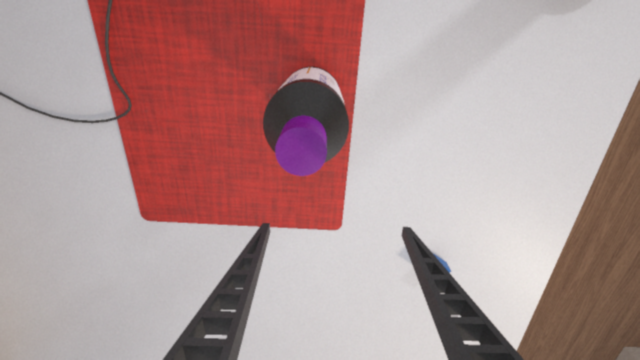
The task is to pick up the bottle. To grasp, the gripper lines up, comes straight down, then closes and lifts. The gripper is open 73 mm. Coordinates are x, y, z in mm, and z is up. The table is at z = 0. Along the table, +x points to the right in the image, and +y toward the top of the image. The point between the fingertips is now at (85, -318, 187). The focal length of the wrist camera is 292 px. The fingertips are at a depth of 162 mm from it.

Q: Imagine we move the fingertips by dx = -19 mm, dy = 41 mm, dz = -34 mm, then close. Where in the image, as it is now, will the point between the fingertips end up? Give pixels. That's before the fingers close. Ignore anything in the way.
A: (302, 138)

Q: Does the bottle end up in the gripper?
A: Yes.

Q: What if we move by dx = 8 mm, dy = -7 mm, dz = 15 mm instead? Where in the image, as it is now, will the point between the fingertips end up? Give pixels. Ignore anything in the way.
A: (352, 257)

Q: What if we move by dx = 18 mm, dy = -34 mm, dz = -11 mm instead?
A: (361, 264)
